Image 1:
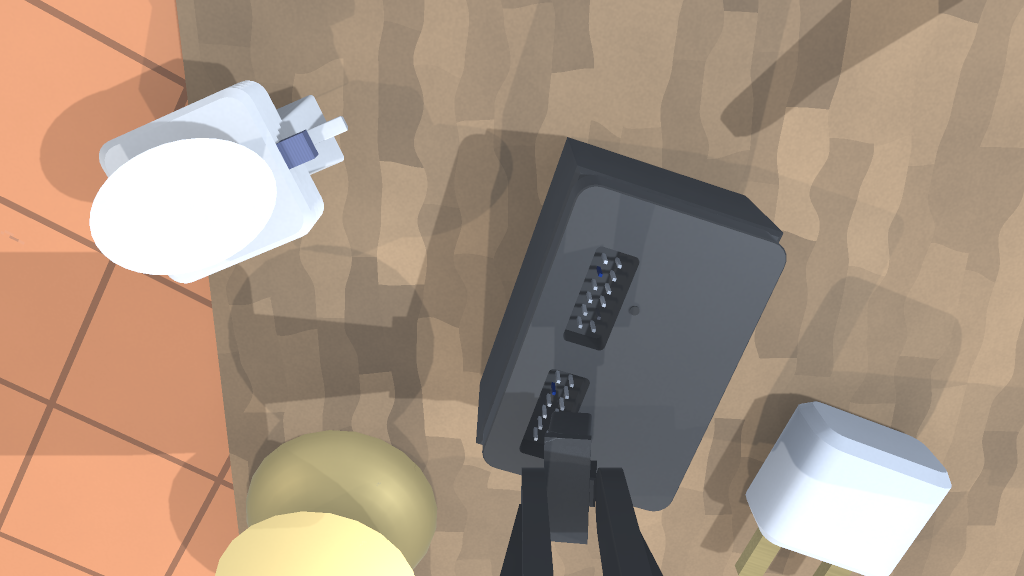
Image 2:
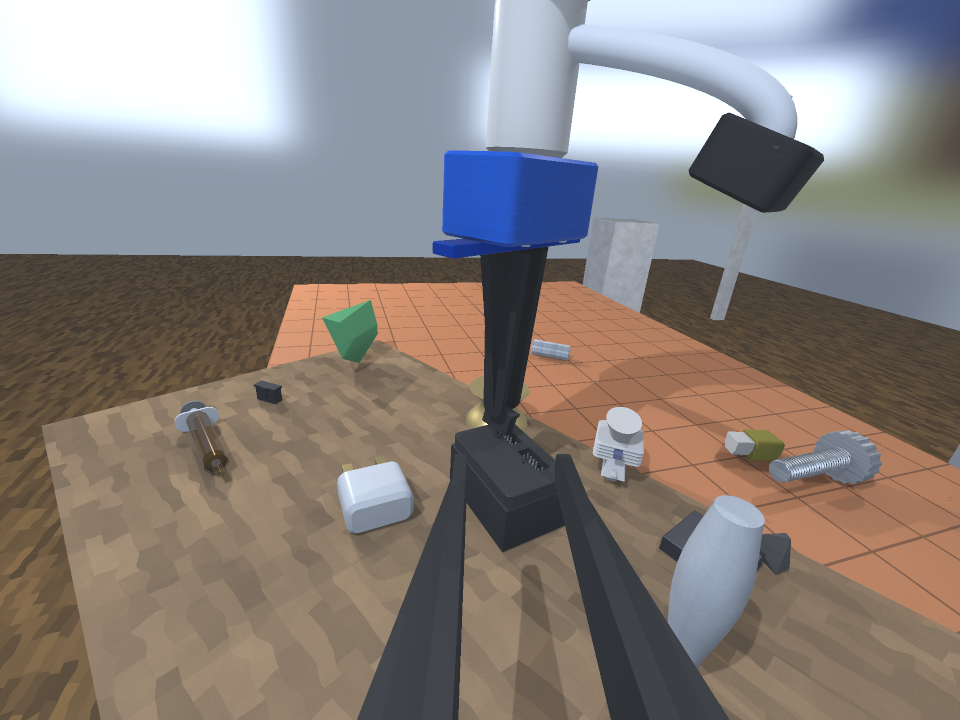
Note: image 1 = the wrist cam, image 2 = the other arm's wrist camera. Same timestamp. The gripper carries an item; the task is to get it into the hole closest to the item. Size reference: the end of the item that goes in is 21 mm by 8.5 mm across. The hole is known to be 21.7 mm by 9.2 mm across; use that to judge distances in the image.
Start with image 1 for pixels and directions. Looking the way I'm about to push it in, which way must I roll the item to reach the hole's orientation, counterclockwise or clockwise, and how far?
Clockwise, 18°.
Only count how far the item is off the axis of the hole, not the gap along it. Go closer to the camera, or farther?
Closer.
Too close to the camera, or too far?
Too far.
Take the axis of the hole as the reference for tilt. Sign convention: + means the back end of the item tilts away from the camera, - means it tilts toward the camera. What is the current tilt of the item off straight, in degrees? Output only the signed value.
-8
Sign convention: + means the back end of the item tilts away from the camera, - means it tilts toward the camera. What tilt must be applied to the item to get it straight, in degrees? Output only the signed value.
+8
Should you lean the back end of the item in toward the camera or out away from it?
away
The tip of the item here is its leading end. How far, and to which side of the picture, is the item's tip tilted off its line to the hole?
7° to the right
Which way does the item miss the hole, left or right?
right
